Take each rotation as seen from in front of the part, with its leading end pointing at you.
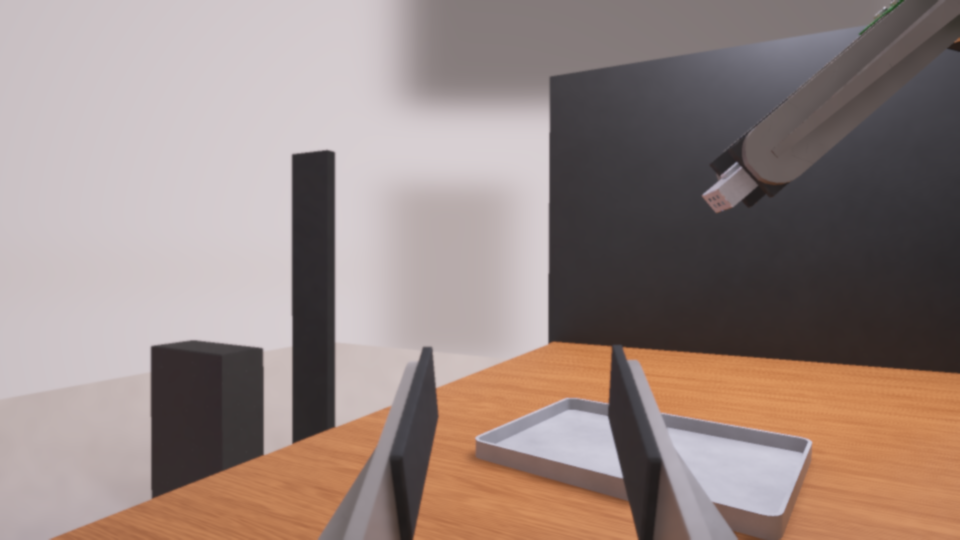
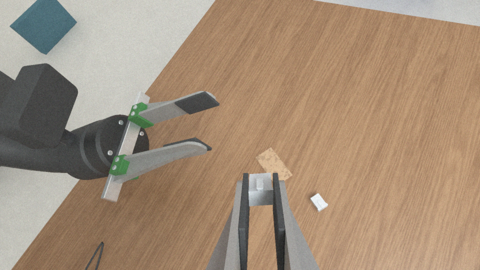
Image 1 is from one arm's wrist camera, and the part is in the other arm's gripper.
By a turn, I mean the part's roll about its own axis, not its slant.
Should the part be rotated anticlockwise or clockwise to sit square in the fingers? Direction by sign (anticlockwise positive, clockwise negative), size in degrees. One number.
4
